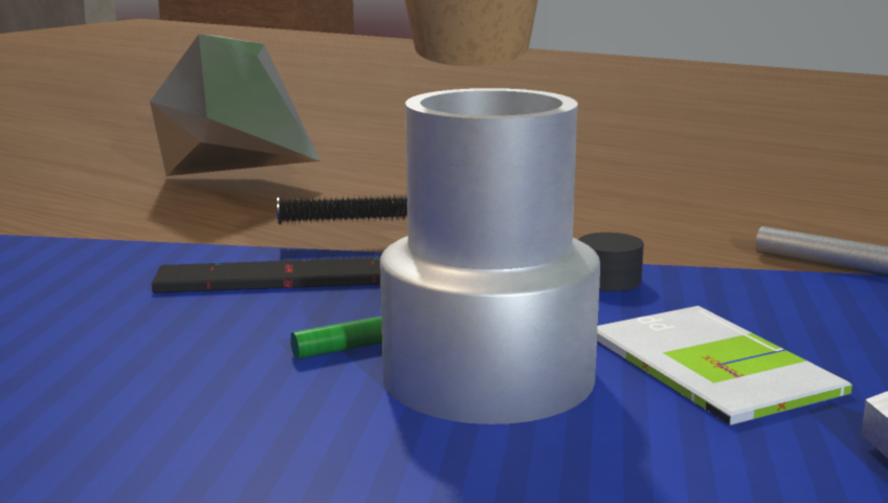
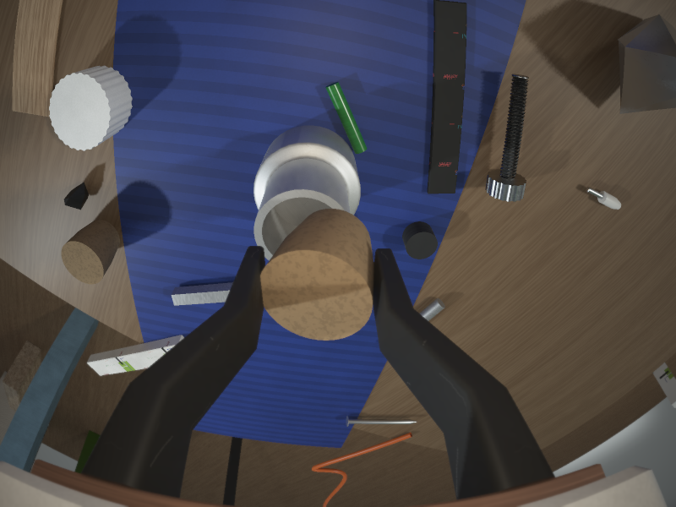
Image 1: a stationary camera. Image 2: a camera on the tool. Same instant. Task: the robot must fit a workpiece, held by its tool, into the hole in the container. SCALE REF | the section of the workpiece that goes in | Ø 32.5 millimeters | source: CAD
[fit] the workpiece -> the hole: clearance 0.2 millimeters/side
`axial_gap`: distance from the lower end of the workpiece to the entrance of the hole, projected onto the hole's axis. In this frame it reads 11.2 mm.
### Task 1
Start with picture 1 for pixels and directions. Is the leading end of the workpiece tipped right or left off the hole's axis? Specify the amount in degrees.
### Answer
1° right
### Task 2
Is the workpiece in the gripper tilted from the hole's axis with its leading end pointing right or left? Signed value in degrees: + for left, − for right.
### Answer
-1
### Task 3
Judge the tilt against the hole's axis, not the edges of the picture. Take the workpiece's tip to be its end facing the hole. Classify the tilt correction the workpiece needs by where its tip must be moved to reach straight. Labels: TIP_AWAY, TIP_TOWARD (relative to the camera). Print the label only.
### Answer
TIP_TOWARD
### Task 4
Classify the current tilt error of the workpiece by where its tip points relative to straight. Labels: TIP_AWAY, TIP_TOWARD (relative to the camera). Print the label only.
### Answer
TIP_AWAY
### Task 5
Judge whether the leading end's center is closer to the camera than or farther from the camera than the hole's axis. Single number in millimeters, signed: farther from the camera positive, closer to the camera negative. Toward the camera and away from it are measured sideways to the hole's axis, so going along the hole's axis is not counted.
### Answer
12
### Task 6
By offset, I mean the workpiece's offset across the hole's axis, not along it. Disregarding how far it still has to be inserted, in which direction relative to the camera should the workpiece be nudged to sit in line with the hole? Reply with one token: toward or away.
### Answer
toward
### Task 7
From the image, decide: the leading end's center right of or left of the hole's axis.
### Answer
left
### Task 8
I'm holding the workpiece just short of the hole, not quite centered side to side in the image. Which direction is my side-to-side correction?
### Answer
Rightward.
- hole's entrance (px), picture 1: (491, 102)
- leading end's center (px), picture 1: (471, 46)
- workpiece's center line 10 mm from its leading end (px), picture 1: (471, 5)
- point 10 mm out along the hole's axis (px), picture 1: (491, 58)
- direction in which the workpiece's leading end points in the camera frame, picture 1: [0.02, 0.87, 0.50]
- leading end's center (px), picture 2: (333, 241)
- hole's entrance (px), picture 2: (302, 234)
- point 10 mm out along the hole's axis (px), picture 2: (301, 248)
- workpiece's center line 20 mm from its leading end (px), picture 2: (322, 273)
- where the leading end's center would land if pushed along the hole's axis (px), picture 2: (333, 226)
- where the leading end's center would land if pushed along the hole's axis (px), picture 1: (471, 93)
